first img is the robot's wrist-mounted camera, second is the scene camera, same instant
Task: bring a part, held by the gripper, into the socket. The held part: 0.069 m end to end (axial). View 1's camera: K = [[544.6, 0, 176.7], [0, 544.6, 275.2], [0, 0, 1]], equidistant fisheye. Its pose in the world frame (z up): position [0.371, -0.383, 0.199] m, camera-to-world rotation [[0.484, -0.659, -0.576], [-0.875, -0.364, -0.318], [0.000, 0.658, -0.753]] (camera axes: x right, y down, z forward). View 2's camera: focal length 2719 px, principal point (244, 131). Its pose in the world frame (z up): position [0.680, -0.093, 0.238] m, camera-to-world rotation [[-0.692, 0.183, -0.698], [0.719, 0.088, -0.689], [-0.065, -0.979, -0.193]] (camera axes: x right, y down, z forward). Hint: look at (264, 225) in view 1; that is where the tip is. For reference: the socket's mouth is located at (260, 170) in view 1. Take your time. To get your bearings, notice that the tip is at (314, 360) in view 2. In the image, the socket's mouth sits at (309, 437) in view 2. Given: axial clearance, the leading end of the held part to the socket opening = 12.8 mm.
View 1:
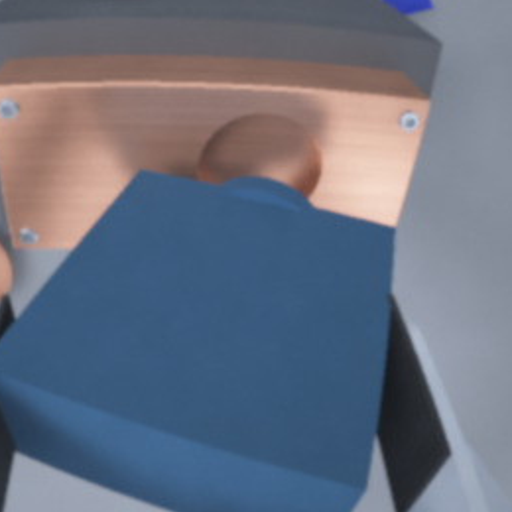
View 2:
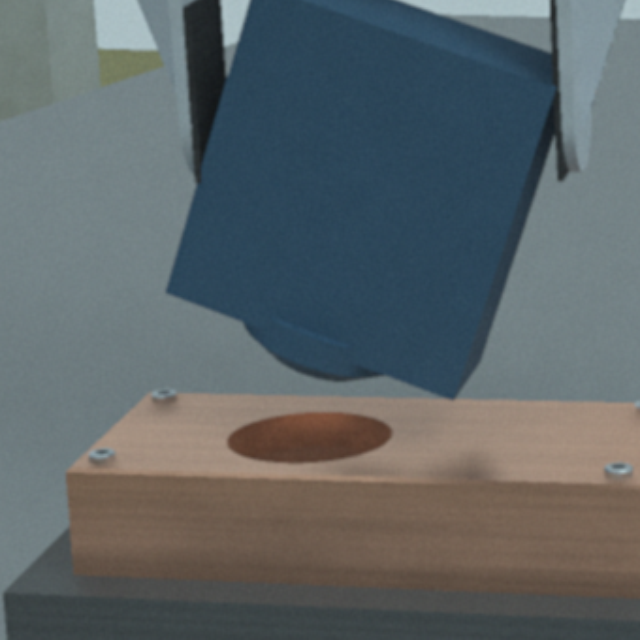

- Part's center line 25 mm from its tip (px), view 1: (237, 291)
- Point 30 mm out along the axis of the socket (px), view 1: (278, 244)
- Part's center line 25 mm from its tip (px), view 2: (351, 241)
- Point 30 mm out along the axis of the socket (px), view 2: (299, 283)
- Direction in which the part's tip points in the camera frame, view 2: [-0.27, 0.92, 0.28]
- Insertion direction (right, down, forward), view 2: [0.06, 0.98, 0.19]
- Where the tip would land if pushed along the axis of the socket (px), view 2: (318, 424)
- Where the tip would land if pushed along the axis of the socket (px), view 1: (258, 196)
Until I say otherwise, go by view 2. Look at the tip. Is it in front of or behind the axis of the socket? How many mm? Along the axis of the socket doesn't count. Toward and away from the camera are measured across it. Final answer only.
Behind, 7.4 mm
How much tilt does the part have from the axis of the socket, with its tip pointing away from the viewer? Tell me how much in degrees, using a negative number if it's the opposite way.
6
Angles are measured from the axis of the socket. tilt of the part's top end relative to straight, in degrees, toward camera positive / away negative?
+6°
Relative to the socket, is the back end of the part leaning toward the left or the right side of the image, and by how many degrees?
Toward the right side, 19 degrees
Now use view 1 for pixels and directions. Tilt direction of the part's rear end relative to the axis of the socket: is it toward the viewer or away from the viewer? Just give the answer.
Toward
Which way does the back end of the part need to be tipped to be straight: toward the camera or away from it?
The back end needs to be tipped away from the camera.
